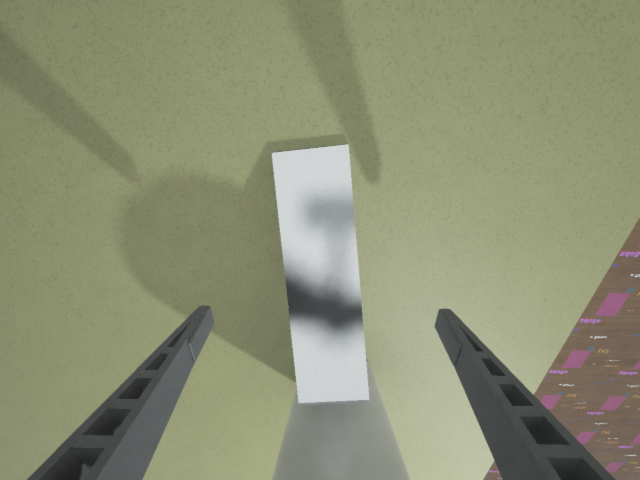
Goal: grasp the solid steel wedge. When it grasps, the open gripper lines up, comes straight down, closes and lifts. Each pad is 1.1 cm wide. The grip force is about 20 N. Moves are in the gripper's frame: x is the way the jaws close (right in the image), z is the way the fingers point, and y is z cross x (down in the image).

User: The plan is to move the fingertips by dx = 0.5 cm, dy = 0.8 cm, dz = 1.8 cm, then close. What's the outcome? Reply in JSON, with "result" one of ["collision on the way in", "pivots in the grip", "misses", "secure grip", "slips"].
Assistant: {"result": "secure grip"}
